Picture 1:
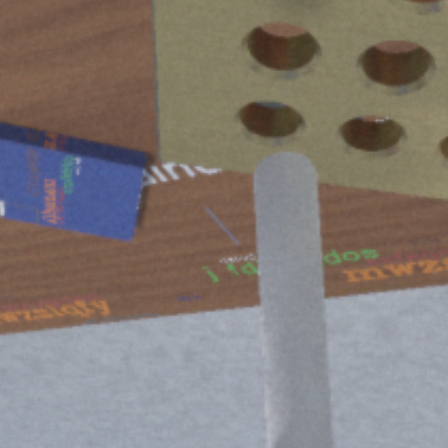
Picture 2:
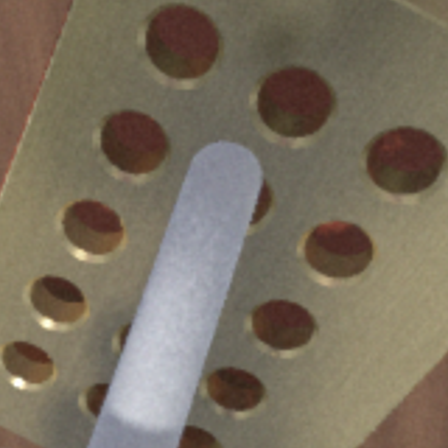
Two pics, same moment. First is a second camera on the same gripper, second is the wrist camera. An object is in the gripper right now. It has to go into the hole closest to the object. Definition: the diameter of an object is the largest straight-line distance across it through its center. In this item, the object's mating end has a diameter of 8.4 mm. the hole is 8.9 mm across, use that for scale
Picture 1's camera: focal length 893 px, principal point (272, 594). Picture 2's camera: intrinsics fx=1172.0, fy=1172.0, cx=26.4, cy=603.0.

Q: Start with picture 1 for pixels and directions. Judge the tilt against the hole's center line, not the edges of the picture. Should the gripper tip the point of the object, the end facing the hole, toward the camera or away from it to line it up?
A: Toward the camera

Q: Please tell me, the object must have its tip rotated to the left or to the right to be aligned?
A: To the right.

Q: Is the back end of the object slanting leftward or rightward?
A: It slants rightward.

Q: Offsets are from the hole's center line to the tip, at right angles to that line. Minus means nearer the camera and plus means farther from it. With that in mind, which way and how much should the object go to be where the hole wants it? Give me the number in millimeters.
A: -4.4 mm

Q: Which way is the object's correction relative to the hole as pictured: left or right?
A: Left

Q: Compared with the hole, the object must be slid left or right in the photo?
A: Left
